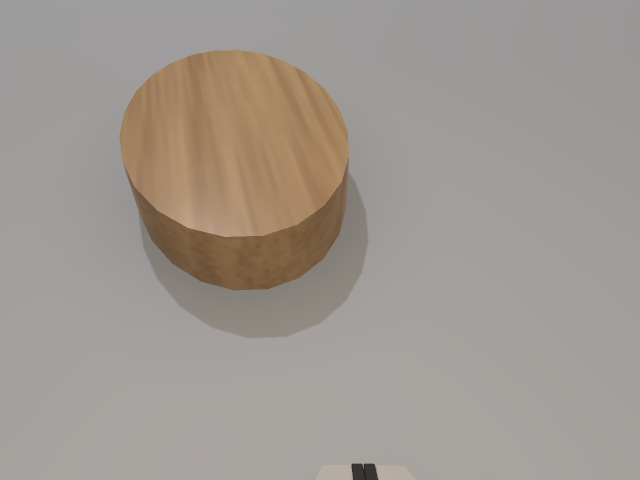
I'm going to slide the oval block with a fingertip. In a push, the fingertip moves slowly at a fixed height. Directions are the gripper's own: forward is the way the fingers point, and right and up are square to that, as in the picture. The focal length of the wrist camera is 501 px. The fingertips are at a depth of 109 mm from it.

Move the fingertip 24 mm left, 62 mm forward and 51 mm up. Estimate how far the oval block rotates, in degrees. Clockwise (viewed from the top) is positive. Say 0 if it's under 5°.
0

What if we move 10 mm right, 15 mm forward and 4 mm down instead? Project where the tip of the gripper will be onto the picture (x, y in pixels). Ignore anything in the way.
[399, 459]

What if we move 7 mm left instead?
[328, 475]

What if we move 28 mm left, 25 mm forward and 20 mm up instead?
[248, 348]

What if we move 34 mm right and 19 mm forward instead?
[491, 436]

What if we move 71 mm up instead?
[368, 144]
